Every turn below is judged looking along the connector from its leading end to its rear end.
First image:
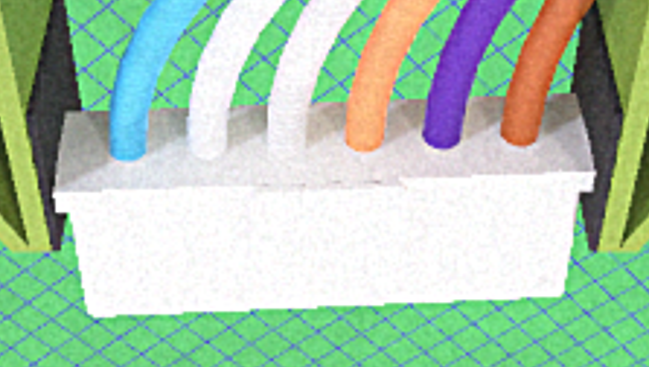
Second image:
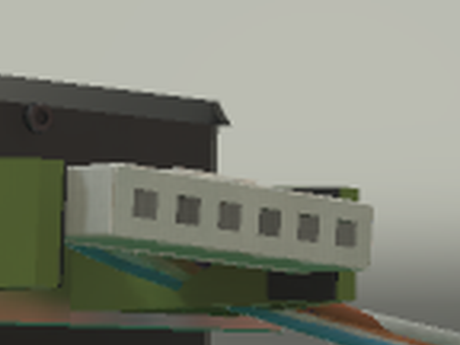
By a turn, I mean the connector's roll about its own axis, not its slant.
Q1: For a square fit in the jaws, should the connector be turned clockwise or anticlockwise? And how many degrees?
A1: Anticlockwise, 3.2 deg

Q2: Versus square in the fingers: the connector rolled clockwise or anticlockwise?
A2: Clockwise
